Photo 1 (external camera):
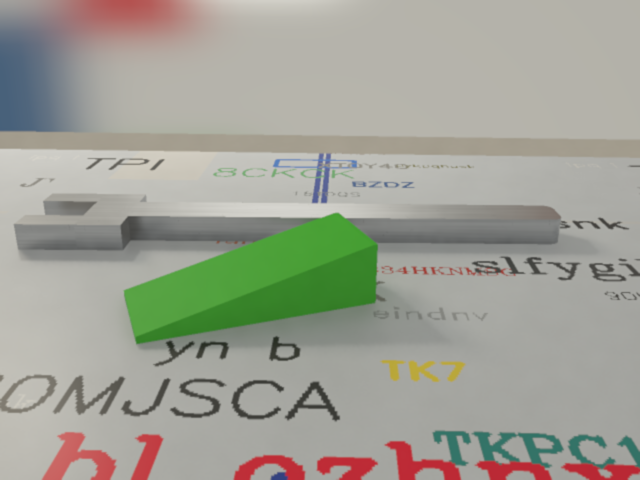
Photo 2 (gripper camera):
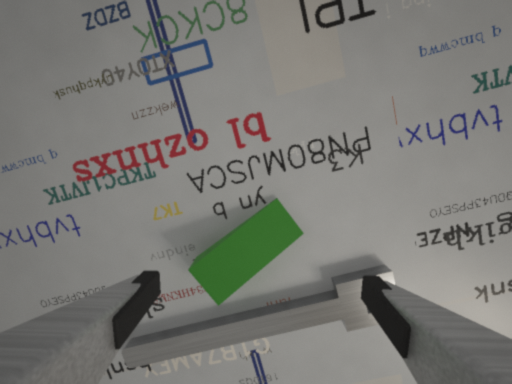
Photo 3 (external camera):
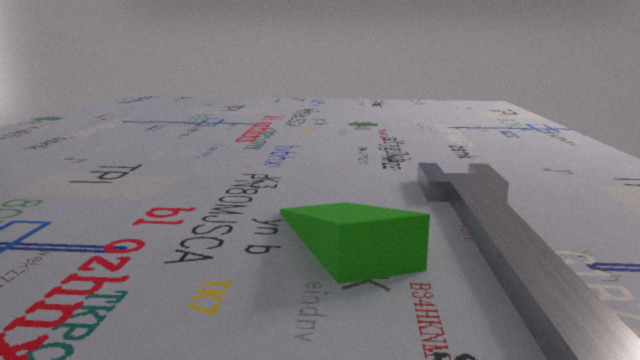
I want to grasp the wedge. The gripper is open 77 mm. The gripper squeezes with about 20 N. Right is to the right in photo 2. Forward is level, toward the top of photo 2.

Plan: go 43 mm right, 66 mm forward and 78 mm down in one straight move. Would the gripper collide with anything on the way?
No
